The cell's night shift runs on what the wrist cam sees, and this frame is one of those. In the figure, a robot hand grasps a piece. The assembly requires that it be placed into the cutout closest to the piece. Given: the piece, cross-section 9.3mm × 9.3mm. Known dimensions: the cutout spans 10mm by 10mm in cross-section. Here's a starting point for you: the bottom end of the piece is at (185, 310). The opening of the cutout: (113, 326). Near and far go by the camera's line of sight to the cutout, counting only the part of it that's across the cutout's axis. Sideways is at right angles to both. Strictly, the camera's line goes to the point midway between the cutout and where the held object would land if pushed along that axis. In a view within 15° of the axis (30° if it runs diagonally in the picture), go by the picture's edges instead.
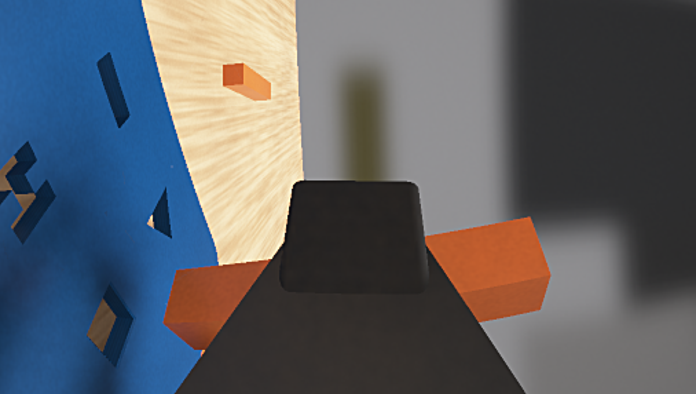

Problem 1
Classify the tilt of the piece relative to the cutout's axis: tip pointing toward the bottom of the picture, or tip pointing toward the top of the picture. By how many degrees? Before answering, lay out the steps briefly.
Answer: Tip at (185, 310)
50 mm back along its center line: (523, 267)
If it were straight, that would be at (514, 306)
The difference has a component of 34.1 px toward the top of the picture
At about 6.98 px/mm, that's 34.1 / 6.98 = 4.9 mm
Its back end leans asin(4.9 / 50) = 6° that way, so its tip points toward the bottom of the picture
Answer: down, 6 deg
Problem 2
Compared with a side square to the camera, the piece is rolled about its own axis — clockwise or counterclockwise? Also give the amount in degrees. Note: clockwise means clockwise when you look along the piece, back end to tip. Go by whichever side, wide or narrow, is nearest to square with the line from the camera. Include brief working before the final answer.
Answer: Across its tip, its midline runs from (179, 337) to (191, 285)
Square to the camera, that would run from (188, 340) to (182, 281)
So it's rolled about 31° clockwise
Answer: clockwise, 31 deg
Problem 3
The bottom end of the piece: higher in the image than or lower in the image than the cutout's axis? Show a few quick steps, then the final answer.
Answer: Tip at (185, 310), cutout at (113, 326)
Gap along the axis ≈ 12.9 mm
Pushed straight in, it lands at (117, 304)
Its miss has a component of 21.9 px toward the top of the picture
Scale that way ≈ 5.98 px/mm
Offset = 21.9 / 5.98 = 3.7 mm
Answer: higher
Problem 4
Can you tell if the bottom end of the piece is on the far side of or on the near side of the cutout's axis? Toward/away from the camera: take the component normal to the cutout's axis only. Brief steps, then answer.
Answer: Tip at (185, 310), cutout at (113, 326)
Gap along the axis ≈ 12.9 mm
Pushed straight in, it lands at (117, 304)
Its miss has a component of 3.2 px to the far side
Scale that way ≈ 3.29 px/mm
Offset = 3.2 / 3.29 = 1.0 mm
Answer: far side
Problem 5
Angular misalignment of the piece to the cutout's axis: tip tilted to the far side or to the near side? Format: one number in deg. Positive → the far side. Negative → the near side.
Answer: 8
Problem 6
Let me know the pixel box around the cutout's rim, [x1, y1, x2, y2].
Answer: [88, 283, 135, 367]
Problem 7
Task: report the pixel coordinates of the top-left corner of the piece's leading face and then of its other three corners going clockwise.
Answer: (176, 269), (204, 300), (194, 350), (162, 323)
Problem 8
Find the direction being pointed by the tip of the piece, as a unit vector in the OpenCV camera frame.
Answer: [-0.97, 0.17, 0.15]
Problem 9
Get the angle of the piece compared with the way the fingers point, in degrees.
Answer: 92 deg
